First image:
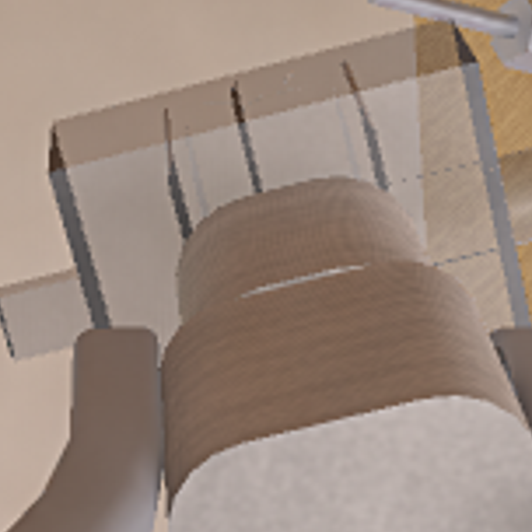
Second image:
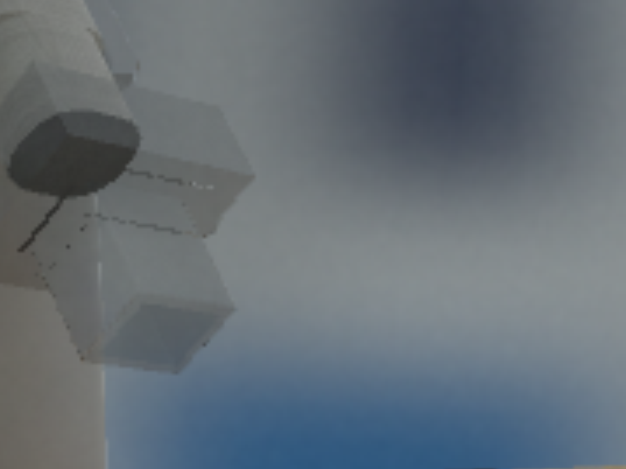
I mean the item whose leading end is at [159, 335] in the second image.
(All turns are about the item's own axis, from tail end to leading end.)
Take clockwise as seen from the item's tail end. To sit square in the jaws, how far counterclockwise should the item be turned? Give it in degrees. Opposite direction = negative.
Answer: -15

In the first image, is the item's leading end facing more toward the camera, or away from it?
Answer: away

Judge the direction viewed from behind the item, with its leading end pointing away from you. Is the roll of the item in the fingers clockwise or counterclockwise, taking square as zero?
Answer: counterclockwise
